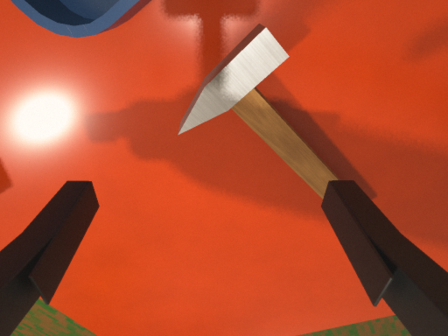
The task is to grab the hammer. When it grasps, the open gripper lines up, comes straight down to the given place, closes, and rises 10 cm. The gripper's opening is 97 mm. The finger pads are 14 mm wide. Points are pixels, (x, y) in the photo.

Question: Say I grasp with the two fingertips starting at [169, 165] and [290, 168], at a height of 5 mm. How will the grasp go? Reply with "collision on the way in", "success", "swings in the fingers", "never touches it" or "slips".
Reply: collision on the way in
